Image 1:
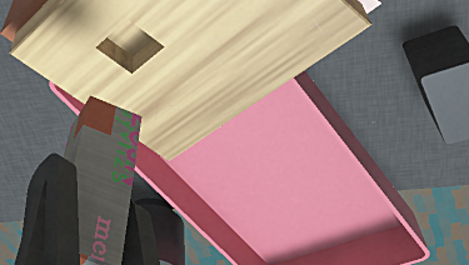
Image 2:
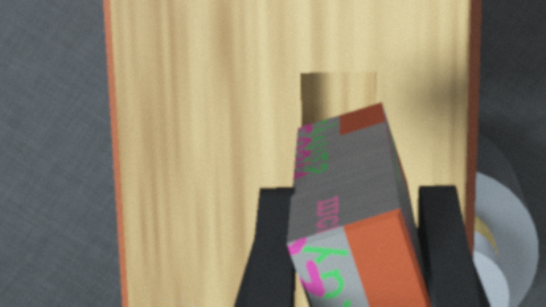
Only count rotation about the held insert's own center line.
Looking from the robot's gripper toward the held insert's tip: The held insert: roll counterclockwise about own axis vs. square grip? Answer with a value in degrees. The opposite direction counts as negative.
17.2
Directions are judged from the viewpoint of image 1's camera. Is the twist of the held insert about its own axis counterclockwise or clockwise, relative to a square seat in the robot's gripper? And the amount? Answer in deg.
counterclockwise, 17.2°
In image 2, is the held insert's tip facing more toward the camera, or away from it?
away
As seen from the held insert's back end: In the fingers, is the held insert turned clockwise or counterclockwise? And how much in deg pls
counterclockwise, 17.2°
